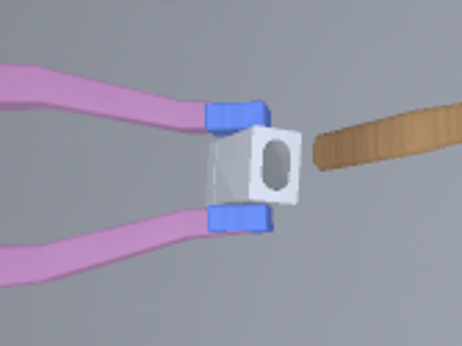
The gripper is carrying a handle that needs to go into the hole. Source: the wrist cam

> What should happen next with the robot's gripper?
Tilt the handle's tail end 3° closer to the camera, pivoting on its leading end. Turn it 7° clockwise, as seen from its tail end. Move the handle 12 mm closer to the camera. Then guide it straight in.
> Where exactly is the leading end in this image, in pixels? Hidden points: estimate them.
(316,154)
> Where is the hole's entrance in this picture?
(276,165)
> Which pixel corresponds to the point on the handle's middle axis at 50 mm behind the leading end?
(401,135)
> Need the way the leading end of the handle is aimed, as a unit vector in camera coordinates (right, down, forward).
[-0.52, -0.04, 0.85]
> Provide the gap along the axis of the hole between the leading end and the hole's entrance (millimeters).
7 mm
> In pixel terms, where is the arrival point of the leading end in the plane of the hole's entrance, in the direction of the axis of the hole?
(306,156)
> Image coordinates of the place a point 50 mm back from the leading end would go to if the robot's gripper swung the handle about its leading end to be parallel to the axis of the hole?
(393,133)
